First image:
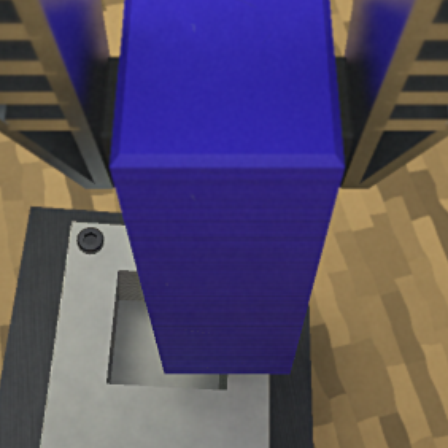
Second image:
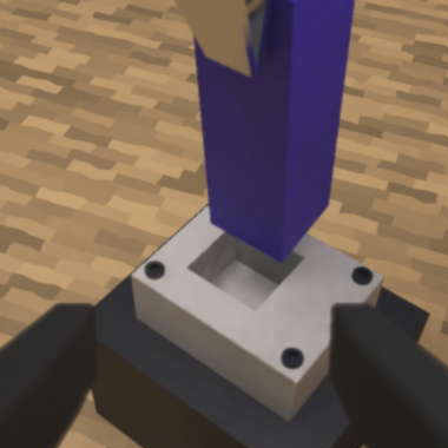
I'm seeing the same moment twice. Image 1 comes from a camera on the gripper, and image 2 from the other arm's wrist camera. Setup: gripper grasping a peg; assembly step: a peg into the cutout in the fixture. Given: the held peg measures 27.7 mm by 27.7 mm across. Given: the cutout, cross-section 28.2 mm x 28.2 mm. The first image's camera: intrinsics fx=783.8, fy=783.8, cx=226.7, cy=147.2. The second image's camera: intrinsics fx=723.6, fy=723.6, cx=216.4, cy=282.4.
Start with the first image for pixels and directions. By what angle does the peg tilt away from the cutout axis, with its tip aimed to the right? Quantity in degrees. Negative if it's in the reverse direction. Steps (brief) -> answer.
Tip at (227,314)
50 mm back along its center line: (227,221)
If it were straight, that would be at (258,221)
The difference has a component of 30.1 px to the left
At about 5.68 px/mm, that's 30.1 / 5.68 = 5.3 mm
Its top leans asin(5.3 / 50) = 6° that way, so its tip points to the right
Answer: +6

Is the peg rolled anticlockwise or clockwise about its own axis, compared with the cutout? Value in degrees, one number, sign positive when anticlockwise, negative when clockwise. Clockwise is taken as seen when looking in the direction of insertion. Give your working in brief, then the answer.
Across its tip, its midline runs from (172,314) to (282,314)
Matched to the cutout, that would run from (172,313) to (282,315)
So it's rolled about 2° anticlockwise
Answer: +2

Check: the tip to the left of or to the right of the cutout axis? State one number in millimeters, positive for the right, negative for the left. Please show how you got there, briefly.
Tip at (227,314), cutout at (170,328)
Gap along the axis ≈ 11.7 mm
Pushed straight in, it lands at (221,330)
Its miss has a component of 50.1 px to the right
Scale that way ≈ 4.12 px/mm
Offset = 50.1 / 4.12 = 12.2 mm
Answer: +12.2

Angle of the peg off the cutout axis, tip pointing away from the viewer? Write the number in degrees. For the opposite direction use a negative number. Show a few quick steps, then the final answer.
If it were straight, the peg would be seen about 20° from end-on
It's seen about 19° from end-on
Its top leans 20 - 19 = 1° toward the viewer, so its tip points away from the viewer
Answer: +1

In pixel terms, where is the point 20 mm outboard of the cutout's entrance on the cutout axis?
(175,299)

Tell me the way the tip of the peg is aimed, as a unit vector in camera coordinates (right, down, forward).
[0.00, 0.51, 0.86]

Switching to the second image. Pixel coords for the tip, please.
(269,216)

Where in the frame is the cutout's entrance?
(246,262)

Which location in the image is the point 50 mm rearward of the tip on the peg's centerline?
(272,101)

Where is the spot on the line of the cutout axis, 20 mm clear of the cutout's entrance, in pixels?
(249,221)

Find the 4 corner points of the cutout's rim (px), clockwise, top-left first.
(186,267), (237,219), (305,257), (255,311)

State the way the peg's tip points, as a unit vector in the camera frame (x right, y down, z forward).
[0.05, 0.54, 0.84]

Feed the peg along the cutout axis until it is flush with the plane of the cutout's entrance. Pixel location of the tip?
(267,240)
